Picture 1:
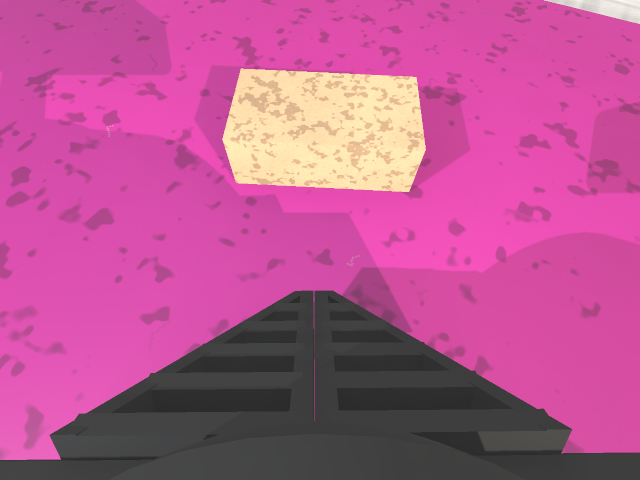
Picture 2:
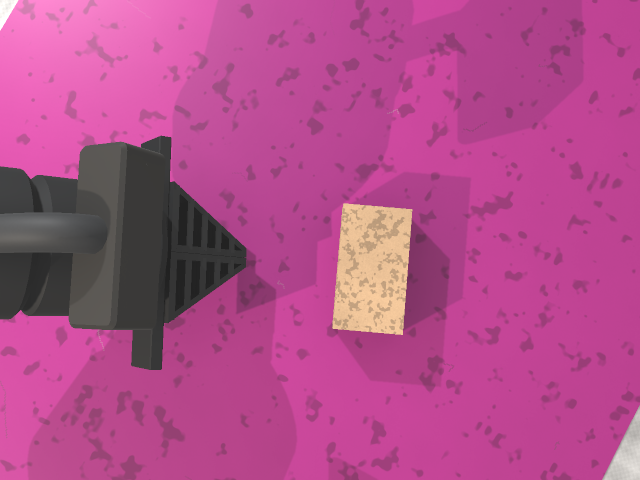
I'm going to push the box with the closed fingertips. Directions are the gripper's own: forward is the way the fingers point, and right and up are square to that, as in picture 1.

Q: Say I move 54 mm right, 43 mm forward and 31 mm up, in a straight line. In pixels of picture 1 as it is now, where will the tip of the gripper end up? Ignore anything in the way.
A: (477, 157)

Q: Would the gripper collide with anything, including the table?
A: No.

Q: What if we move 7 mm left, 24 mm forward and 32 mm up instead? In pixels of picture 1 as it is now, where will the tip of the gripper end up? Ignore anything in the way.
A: (286, 166)

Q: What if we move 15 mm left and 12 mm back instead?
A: (246, 346)
